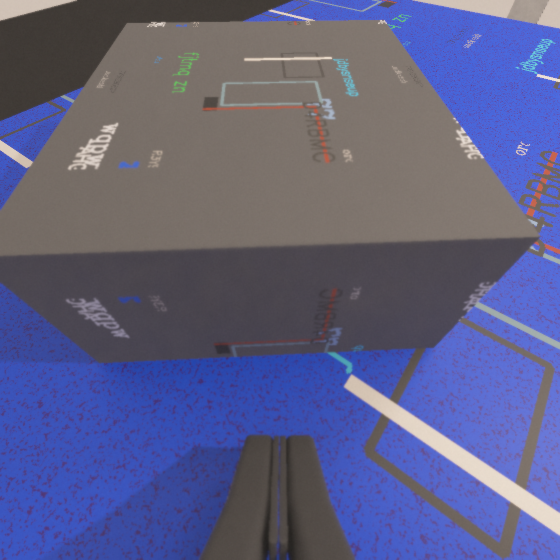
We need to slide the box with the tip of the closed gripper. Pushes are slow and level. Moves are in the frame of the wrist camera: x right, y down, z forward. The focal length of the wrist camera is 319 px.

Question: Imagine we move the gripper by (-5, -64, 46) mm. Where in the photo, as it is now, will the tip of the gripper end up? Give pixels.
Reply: (268, 267)

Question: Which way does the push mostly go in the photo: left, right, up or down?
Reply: up

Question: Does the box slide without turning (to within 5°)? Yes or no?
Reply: Yes
